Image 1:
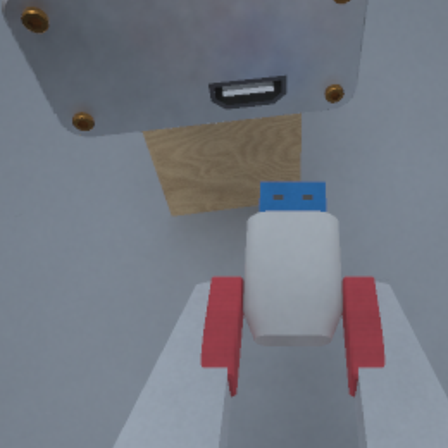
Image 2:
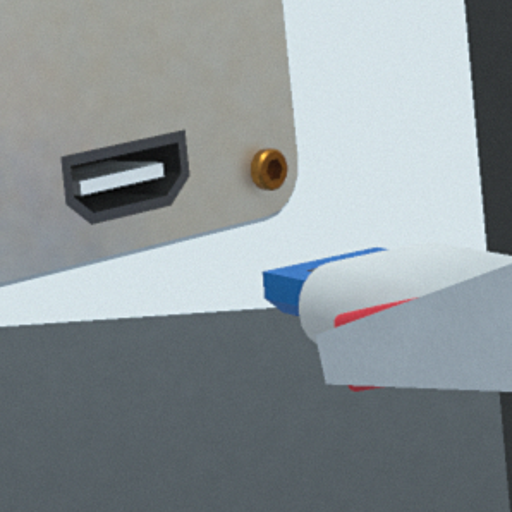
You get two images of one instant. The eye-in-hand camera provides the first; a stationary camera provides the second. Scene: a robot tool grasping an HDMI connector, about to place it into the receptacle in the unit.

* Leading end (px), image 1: [292, 187]
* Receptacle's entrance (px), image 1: [248, 93]
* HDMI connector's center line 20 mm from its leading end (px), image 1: [292, 267]
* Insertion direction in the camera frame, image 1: [-0.16, -0.84, 0.53]
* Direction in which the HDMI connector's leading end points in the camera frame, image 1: [0.00, -0.87, 0.50]
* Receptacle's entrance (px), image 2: [127, 179]
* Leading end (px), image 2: [320, 281]
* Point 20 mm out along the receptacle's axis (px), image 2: [266, 185]
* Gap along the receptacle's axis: 19.3 mm
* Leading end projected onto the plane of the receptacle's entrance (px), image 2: [186, 270]
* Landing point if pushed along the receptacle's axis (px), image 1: [280, 126]

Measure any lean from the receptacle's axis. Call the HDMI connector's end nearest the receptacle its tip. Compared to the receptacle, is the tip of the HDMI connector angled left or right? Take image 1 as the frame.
Right.

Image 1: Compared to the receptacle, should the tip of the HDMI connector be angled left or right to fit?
Left.

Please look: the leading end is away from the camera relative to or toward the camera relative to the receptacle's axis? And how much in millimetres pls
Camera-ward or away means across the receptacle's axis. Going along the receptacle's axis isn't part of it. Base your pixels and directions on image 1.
Away, 11.3 mm

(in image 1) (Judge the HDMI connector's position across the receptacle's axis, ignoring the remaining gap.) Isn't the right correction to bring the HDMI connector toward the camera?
Yes

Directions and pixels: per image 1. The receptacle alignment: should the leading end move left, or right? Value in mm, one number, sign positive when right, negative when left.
-5.6

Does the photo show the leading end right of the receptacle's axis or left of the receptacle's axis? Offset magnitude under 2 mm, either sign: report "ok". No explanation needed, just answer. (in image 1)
Right

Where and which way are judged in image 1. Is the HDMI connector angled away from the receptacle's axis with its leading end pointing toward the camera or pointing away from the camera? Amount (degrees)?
Toward, 1.4 degrees

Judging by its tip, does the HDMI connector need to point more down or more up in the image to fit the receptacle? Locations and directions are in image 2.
down

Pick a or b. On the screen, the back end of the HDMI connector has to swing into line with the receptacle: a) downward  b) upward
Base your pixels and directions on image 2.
b
